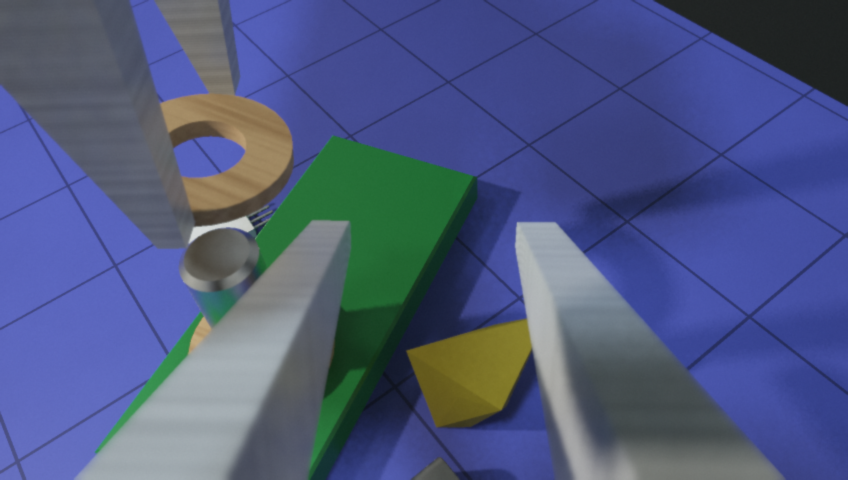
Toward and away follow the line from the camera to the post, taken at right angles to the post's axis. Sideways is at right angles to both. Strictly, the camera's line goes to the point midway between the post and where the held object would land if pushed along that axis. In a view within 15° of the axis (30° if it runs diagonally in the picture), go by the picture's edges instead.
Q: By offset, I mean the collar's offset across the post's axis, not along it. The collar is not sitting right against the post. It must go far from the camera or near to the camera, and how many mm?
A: Near to the camera, by 12.0 mm.
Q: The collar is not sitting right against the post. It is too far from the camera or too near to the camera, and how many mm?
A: Too far from the camera, by 12.0 mm.
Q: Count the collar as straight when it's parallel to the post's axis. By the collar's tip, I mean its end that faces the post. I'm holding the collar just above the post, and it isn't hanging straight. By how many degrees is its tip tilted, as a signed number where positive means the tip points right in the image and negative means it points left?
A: -8°
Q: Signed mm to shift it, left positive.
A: 5.3 mm
